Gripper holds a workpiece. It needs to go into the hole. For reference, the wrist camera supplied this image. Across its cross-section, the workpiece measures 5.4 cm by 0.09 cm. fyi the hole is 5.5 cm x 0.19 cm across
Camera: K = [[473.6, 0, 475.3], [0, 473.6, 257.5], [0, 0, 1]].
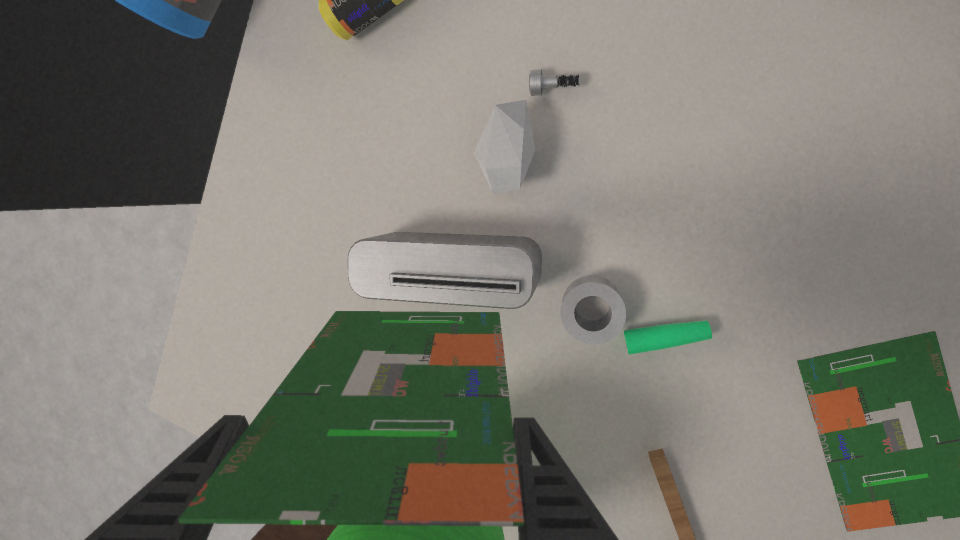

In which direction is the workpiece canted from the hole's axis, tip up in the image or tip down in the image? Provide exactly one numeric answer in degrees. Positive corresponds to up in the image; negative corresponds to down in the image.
8
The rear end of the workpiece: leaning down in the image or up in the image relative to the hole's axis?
down
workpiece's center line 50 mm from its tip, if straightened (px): x=344, y=367
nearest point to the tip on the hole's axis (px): x=412, y=312
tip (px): x=417, y=312
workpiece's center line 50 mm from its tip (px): x=391, y=396
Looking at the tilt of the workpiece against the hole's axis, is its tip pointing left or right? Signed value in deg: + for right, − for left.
-12
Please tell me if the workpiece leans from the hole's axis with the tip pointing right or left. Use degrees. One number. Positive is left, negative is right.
12
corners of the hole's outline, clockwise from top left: x=394, y=277, x=514, y=285, x=514, y=289, x=394, y=282
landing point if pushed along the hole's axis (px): x=456, y=283
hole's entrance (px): x=452, y=283
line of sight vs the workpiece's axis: 23°
